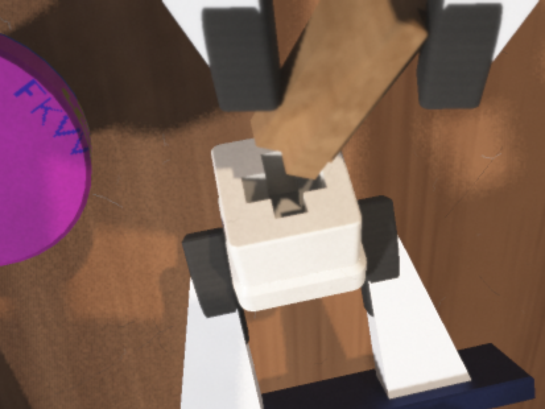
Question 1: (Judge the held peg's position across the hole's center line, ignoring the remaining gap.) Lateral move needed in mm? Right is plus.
-2.2 mm
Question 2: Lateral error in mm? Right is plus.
2.2 mm
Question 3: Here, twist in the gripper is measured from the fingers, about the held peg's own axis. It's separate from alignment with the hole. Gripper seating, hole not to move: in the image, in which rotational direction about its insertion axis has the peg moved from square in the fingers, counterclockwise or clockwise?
Counterclockwise
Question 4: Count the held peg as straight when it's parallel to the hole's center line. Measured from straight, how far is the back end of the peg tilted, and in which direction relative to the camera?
2°, away from the camera
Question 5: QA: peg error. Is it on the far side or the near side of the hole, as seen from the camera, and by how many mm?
Near side, 0.8 mm
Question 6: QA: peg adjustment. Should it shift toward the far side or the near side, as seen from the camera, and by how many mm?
Far side, 0.8 mm
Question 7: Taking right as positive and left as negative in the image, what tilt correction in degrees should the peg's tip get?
32°
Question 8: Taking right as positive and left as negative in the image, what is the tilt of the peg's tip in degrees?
-32°
